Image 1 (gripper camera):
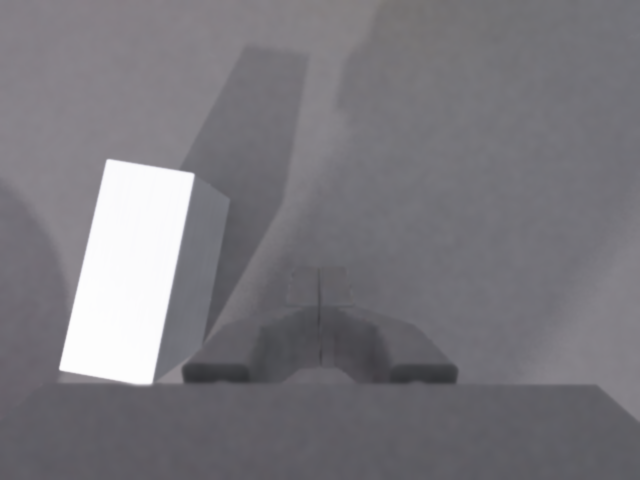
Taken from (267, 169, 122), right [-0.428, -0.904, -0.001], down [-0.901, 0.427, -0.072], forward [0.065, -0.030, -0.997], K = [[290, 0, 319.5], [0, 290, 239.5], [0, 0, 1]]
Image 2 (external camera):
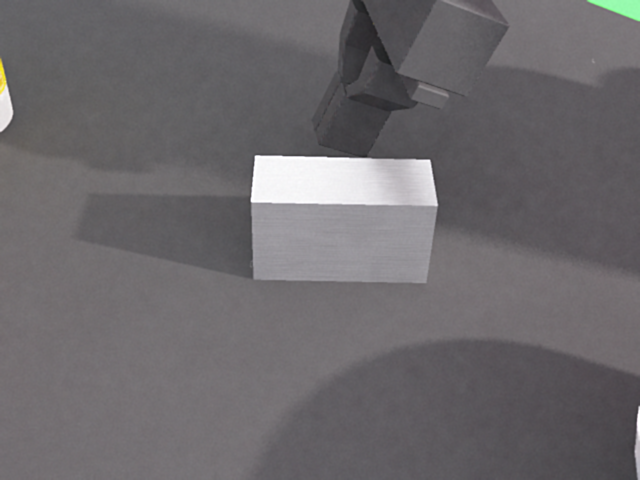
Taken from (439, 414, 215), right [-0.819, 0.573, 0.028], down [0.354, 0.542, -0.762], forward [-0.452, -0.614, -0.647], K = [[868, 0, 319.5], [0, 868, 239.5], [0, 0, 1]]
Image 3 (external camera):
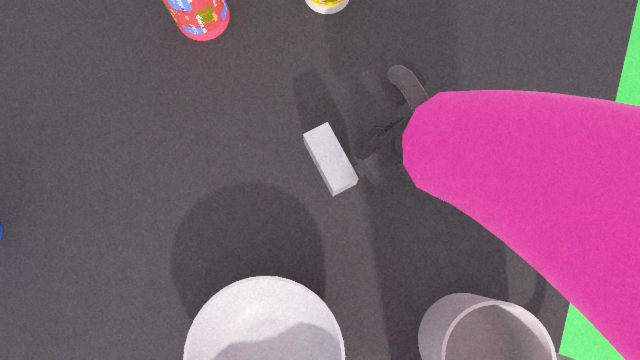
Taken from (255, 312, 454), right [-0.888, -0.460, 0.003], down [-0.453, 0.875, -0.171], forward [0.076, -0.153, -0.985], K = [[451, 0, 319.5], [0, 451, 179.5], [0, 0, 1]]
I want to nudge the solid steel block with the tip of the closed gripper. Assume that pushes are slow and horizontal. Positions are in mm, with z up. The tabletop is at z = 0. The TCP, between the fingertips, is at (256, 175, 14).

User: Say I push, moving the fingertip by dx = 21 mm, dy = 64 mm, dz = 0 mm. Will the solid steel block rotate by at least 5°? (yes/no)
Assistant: yes

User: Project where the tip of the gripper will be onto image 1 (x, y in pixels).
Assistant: (136, 318)

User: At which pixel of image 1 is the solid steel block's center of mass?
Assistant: (161, 267)

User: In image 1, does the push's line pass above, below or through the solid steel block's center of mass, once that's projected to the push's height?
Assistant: Below it
